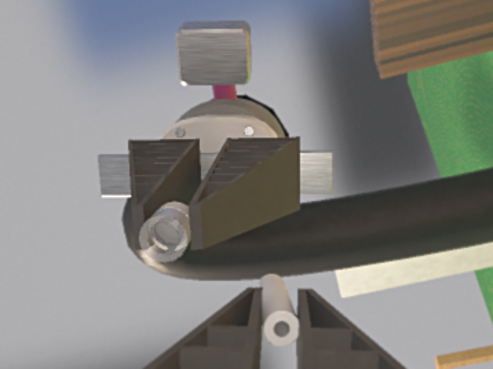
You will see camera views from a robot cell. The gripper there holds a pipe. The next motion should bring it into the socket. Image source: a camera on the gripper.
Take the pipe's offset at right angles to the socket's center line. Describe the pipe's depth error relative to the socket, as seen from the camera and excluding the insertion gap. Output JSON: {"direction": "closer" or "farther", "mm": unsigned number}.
{"direction": "farther", "mm": 2.2}

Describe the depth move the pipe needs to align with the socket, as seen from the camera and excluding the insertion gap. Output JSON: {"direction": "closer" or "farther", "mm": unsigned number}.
{"direction": "closer", "mm": 2.2}

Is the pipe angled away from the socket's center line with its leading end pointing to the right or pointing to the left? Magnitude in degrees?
1 degree left

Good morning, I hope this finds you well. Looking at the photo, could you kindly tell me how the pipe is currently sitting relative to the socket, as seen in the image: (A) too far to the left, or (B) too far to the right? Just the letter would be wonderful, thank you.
B

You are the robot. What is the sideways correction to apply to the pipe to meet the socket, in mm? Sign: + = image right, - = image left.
-33.6 mm

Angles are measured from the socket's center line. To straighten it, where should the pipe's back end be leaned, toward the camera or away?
It should be leaned away from the camera.

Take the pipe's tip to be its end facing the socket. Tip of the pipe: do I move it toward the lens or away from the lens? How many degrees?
Toward the lens, 7°
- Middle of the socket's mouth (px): [163, 238]
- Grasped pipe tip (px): [271, 287]
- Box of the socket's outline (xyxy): [147, 223, 178, 254]
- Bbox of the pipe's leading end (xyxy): [257, 274, 284, 300]
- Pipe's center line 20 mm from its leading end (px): [275, 302]
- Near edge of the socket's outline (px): [167, 224]
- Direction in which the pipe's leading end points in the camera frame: [-0.03, -0.16, 0.99]
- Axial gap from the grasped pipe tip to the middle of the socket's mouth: 3.1 mm
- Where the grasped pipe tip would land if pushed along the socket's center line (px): [271, 284]
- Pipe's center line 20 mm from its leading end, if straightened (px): [270, 311]
